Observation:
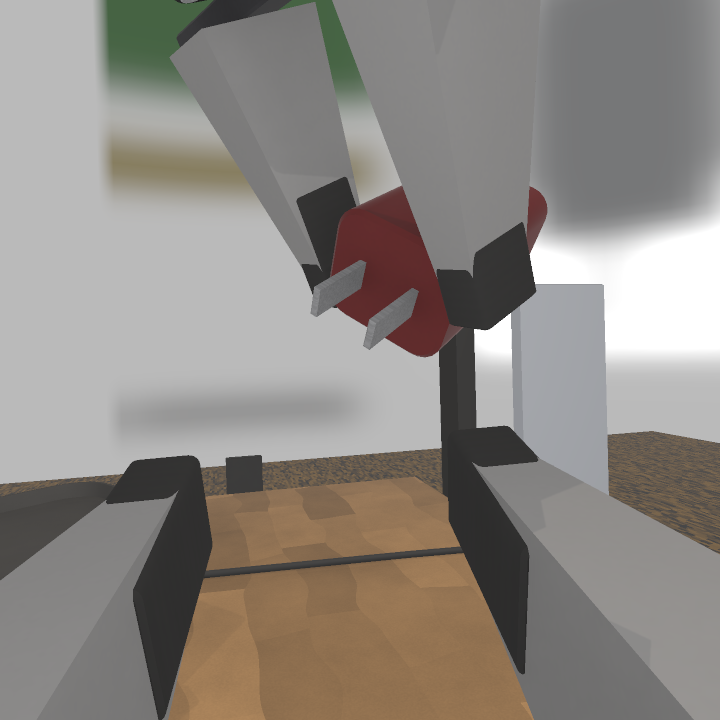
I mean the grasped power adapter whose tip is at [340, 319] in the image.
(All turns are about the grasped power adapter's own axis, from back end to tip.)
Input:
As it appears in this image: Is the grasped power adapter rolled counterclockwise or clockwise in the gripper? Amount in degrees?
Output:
31° clockwise
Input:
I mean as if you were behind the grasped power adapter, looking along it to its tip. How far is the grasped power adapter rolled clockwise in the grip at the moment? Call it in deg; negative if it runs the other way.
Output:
-31
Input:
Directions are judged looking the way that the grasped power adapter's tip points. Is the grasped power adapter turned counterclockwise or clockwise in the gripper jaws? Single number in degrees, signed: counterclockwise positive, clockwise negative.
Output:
31
